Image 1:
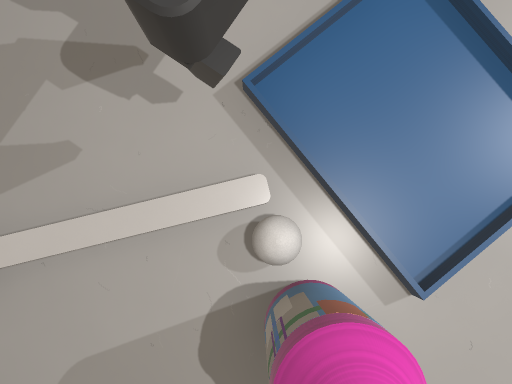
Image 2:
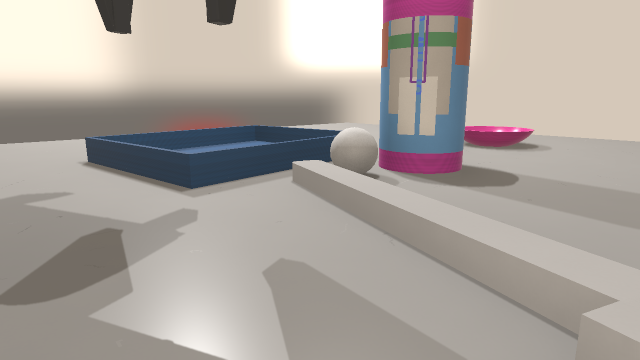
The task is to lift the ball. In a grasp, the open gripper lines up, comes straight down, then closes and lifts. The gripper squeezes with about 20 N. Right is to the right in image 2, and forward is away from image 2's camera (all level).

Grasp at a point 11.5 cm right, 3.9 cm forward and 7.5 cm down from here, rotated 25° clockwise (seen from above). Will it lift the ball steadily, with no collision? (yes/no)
yes
